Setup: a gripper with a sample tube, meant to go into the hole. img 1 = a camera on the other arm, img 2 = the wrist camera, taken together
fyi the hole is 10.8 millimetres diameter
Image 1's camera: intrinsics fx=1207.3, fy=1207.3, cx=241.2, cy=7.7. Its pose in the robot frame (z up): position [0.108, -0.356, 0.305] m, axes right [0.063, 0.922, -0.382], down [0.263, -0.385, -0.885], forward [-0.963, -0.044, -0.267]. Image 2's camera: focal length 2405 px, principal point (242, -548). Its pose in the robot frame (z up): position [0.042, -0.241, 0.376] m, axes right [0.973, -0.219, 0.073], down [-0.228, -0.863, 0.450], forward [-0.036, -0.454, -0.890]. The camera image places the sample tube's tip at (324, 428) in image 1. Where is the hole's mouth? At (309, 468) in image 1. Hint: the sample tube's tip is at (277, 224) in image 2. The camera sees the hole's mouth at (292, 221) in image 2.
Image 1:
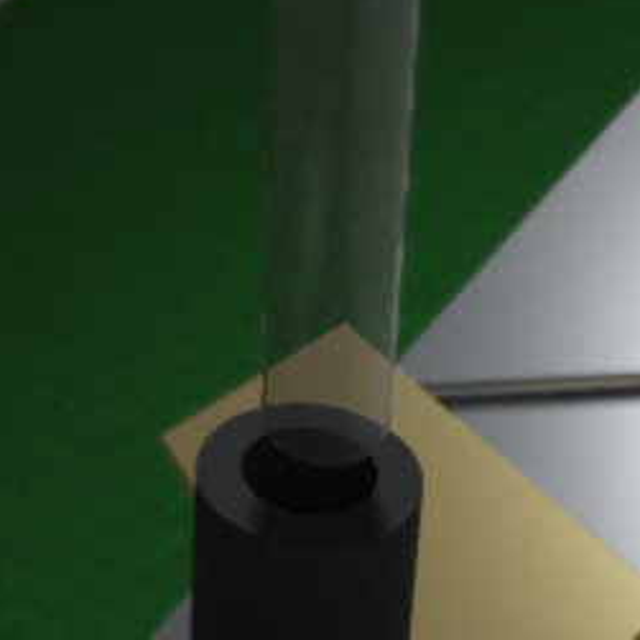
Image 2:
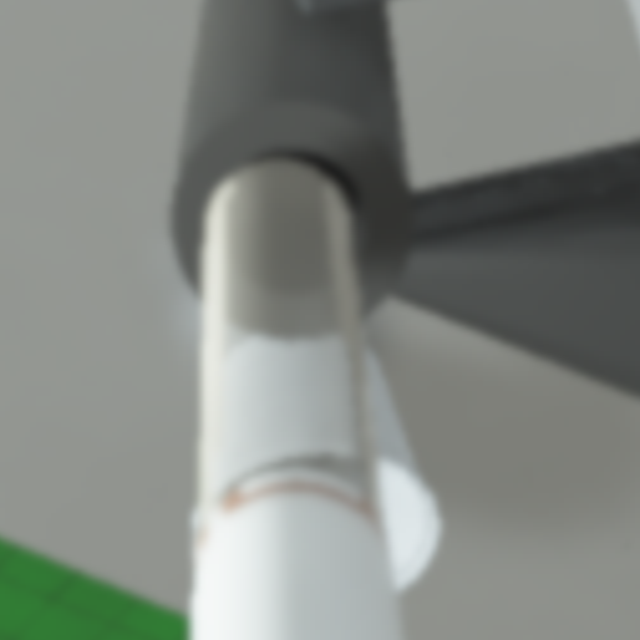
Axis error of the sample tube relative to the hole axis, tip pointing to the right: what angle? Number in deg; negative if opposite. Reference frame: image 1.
1
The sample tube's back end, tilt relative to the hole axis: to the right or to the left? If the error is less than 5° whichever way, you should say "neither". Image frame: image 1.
neither
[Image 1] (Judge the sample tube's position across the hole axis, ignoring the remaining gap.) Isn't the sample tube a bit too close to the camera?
No
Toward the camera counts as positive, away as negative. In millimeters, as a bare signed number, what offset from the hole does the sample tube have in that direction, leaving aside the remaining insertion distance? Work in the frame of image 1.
-0.9
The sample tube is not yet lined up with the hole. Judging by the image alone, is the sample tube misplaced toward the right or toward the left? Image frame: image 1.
Toward the right
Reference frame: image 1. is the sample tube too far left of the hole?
no
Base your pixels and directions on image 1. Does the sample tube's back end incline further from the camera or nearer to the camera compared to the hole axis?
nearer
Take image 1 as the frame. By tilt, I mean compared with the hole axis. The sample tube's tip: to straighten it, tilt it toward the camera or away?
Toward, by 2°.
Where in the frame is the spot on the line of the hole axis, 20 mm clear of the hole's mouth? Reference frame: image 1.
(323, 234)
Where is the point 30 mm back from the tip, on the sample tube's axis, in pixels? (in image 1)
(342, 66)
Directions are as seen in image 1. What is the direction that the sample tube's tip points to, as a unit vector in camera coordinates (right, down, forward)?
[-0.02, 0.96, 0.29]
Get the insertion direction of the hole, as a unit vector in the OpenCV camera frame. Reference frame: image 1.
[-0.04, 0.96, 0.26]
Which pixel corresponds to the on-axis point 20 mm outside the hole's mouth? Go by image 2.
(290, 335)
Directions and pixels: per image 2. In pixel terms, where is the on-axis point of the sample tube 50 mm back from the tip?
(296, 598)
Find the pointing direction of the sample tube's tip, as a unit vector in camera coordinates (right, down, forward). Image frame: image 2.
[0.00, -0.06, 1.00]
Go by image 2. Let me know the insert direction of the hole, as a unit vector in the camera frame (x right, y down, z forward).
[0.03, -0.05, 1.00]
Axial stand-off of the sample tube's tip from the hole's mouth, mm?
3.0 mm
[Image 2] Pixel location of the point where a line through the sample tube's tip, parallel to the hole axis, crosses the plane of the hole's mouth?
(278, 208)
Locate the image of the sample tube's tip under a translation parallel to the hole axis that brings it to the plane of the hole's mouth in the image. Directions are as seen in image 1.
(322, 462)
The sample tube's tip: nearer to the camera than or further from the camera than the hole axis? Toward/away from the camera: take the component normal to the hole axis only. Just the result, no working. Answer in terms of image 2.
nearer
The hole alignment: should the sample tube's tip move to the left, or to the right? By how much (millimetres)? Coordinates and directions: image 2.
right, 1.0 mm
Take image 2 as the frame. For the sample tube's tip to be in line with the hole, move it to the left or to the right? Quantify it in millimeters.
right, 1.0 mm
